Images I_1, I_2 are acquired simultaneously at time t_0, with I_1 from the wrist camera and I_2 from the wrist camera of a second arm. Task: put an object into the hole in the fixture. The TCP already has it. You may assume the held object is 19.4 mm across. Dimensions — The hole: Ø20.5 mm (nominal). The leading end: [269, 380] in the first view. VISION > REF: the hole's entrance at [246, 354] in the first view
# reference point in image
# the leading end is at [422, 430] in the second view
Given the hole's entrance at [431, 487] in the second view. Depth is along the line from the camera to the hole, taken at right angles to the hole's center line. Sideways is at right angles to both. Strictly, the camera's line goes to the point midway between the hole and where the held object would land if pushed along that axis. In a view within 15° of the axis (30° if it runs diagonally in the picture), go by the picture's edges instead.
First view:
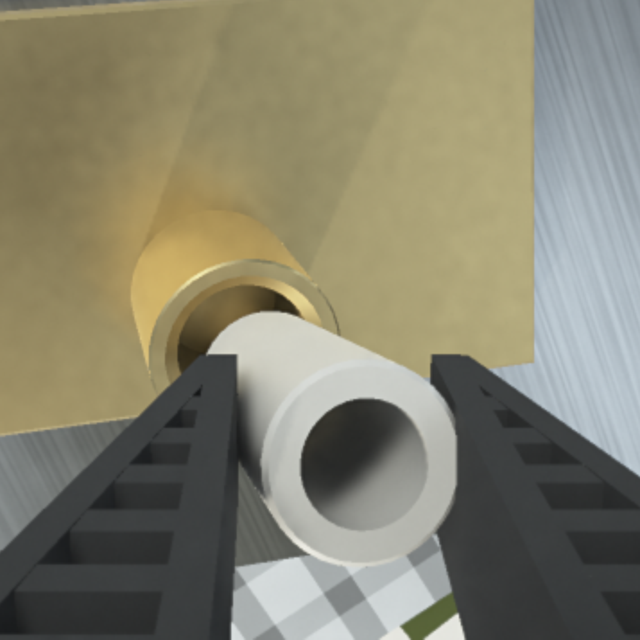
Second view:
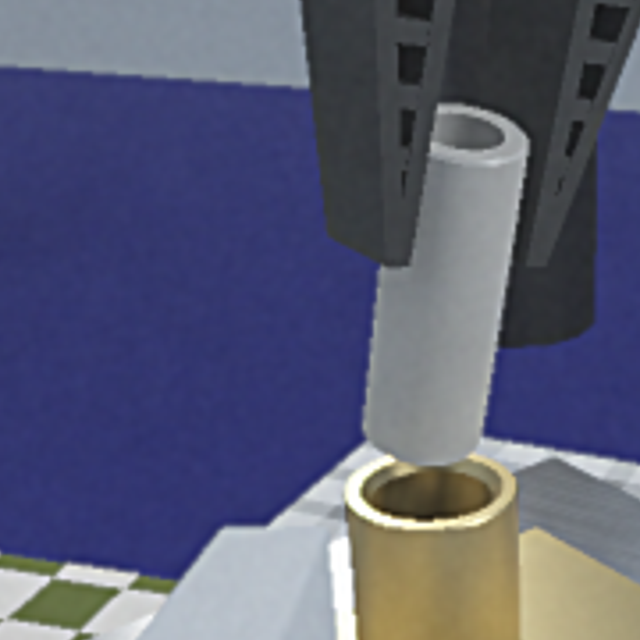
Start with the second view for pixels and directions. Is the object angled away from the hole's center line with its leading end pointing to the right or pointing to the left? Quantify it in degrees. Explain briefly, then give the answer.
Leading end at [422, 430]
50 mm back along its center line: [459, 153]
If it were straight, that would be at [407, 129]
The difference has a component of 50.3 px to the right
At about 6.8 px/mm, that's 50.3 / 6.8 = 7.4 mm
Its back end leans asin(7.4 / 50) = 9° that way, so its leading end points to the left
=> 9° left
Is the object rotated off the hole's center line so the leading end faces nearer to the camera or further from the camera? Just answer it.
Further
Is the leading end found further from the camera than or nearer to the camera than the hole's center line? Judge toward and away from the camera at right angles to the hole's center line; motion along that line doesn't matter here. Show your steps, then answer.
The second view: leading end at [422, 430], hole at [431, 487]
The first view: leading end at [269, 380], hole at [246, 354]
Let g be the gap along the axis, d the offset away from the second view's camera, and s the offset to the right in the second view
s ≈ -1.0 mm
In the second view it looks 9.4 mm out along the axis: 0.89 g + 0.46 d = 9.4
In the first view it looks 1.2 mm across the axis (right is positive): -0.84 d - 0.54 s = 1.2
Solving: g = 11.0 mm, d = -0.8 mm
=> Nearer
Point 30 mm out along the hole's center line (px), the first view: [289, 439]
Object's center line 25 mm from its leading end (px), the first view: [304, 411]
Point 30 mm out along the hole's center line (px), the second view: [423, 321]
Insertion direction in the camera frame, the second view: [-0.01, 0.89, 0.45]
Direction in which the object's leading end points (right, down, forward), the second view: [-0.18, 0.80, 0.58]
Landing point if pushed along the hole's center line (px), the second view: [425, 489]
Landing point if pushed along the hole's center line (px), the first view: [255, 353]
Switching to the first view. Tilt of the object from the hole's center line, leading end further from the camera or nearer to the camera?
Further
